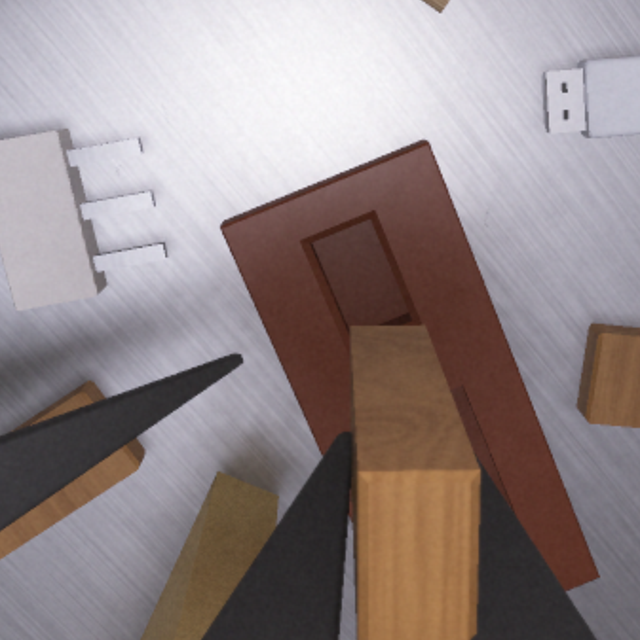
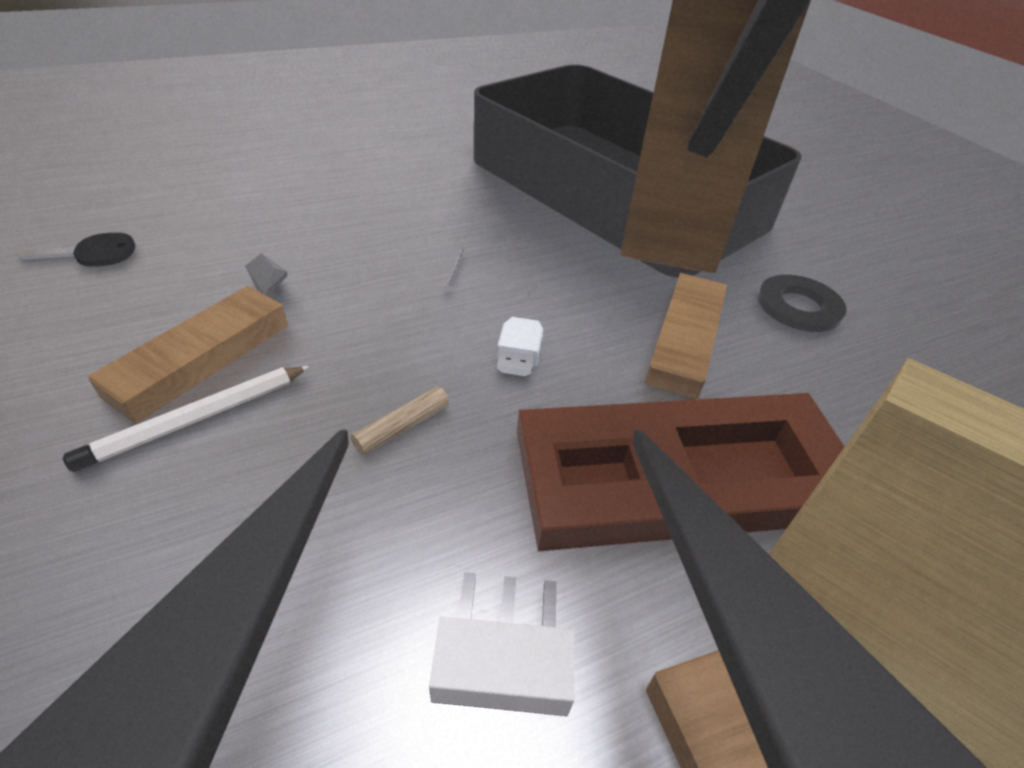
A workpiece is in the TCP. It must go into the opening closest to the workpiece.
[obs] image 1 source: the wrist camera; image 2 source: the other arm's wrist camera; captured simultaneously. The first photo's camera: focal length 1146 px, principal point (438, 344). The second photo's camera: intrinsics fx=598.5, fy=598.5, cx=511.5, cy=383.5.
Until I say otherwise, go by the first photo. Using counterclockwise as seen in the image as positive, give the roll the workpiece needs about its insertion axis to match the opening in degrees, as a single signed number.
22.5
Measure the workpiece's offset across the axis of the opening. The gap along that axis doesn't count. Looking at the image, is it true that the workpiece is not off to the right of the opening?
No
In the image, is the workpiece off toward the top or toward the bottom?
Bottom
